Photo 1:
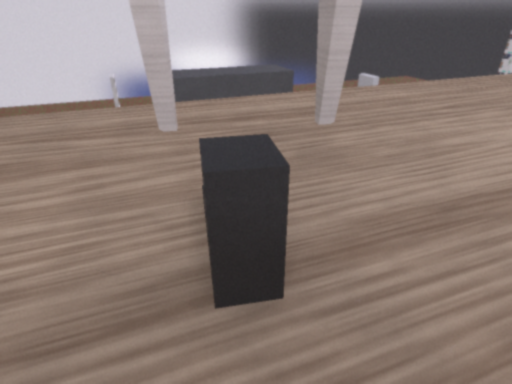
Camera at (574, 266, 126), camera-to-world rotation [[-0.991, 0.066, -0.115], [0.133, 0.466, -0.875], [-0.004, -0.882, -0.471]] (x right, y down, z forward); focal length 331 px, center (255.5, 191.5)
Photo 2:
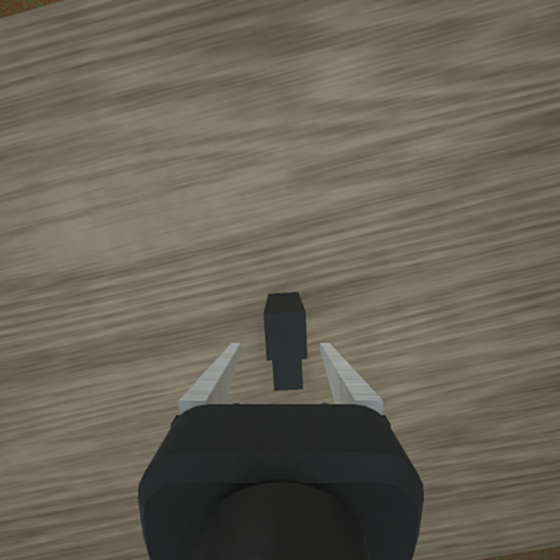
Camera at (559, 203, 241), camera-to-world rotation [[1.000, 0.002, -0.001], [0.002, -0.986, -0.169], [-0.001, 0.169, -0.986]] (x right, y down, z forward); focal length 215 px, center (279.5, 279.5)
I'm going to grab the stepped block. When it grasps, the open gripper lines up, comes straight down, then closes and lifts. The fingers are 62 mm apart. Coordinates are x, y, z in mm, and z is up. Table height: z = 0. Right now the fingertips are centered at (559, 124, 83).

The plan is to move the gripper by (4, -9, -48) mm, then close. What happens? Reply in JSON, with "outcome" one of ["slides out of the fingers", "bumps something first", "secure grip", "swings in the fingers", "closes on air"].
{"outcome": "secure grip"}

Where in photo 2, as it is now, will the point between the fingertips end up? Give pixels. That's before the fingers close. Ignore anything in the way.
(284, 332)
